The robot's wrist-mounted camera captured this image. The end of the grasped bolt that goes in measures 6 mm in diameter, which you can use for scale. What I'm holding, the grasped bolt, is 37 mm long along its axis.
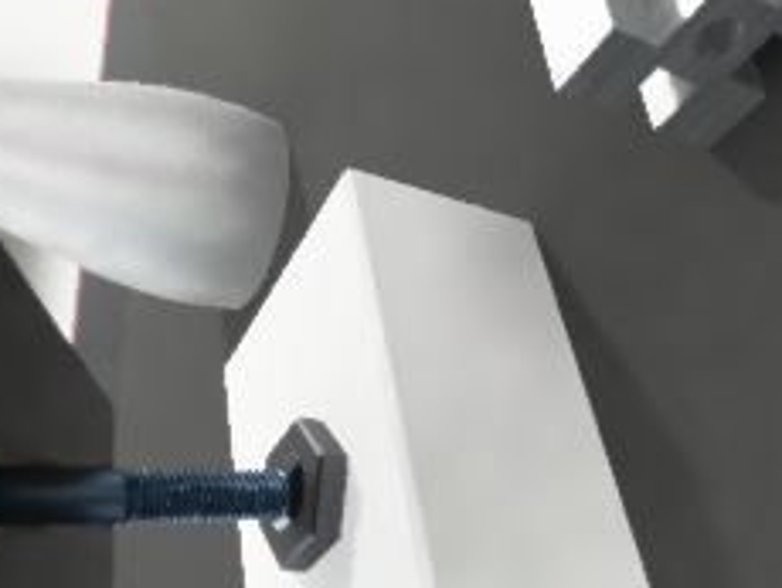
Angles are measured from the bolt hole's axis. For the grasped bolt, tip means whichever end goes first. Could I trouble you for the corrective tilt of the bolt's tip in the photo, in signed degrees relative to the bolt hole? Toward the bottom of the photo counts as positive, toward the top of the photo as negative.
+6°
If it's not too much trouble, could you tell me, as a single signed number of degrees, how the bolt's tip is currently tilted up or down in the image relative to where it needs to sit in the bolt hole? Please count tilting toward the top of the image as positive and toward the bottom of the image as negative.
+6°
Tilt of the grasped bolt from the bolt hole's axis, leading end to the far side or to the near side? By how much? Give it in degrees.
0°
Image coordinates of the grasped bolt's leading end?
(280, 495)
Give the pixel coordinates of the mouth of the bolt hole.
(286, 493)
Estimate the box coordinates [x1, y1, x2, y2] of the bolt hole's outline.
[274, 463, 299, 522]
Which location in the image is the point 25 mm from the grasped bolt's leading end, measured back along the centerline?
(55, 495)
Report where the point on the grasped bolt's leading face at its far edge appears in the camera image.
(270, 494)
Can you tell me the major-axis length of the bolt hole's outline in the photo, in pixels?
59 px
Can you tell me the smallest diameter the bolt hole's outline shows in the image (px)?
24 px
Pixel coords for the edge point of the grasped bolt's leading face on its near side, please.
(290, 496)
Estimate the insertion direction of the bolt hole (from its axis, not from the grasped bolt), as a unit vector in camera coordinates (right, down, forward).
[0.90, 0.11, 0.43]
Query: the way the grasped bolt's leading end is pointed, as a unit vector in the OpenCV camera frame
[0.90, 0.00, 0.43]
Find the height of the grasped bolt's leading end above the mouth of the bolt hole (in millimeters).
1 mm
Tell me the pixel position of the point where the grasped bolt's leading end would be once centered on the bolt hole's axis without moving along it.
(280, 492)
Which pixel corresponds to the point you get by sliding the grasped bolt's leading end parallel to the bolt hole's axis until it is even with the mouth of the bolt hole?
(286, 496)
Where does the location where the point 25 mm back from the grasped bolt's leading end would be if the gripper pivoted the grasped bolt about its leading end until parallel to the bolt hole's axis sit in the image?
(56, 469)
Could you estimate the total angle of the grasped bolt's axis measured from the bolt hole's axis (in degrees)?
6°
